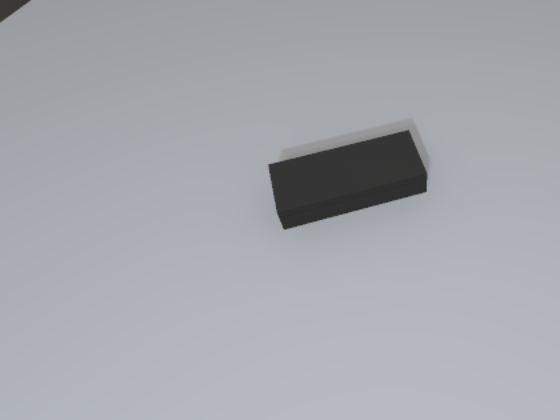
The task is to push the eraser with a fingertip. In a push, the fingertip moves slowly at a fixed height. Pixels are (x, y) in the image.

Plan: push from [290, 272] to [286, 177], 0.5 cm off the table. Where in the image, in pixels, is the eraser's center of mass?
[348, 178]

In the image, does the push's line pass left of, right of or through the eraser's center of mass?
Left of it

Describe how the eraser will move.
It slides, and turns clockwise by about 45° (seen from above).
